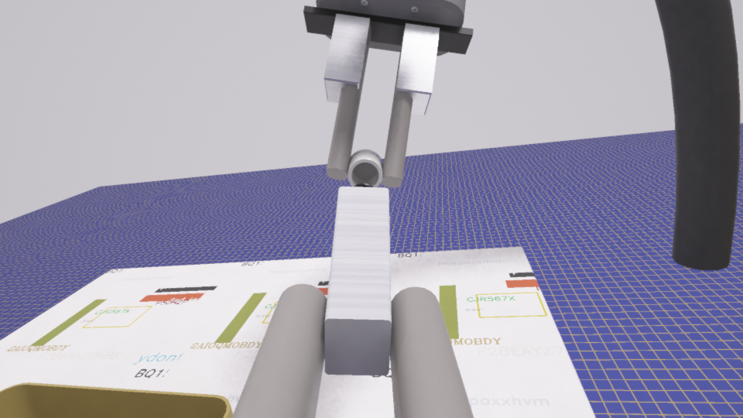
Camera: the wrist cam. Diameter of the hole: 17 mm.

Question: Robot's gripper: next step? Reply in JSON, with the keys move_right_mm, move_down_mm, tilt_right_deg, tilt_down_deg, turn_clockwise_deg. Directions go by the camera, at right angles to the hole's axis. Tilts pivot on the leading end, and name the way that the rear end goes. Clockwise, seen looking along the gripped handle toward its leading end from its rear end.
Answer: {"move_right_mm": 0.3, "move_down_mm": 0.2, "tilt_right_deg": 0, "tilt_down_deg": 0, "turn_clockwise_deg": 0}
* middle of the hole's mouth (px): (365, 175)
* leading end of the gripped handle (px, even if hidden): (363, 197)
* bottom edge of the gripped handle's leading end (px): (363, 211)
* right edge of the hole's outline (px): (378, 175)
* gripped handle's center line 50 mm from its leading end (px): (362, 232)
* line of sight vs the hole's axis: 13.3°
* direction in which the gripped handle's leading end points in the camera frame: [-0.01, -0.30, 0.95]
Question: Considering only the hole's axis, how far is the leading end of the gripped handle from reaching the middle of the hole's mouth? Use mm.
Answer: Hard to tell when looking along the axis: probably 45 to 72 mm. A look from the side would settle it.
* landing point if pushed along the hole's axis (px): (364, 175)
